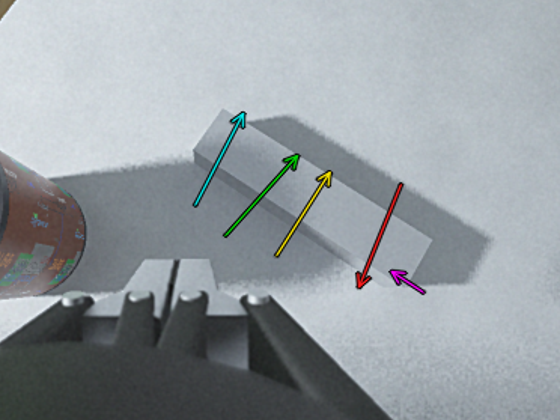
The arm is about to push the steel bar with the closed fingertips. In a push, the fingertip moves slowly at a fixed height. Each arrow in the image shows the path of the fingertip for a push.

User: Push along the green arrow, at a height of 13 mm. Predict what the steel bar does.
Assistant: It slides, and turns clockwise by about 40° (seen from above).
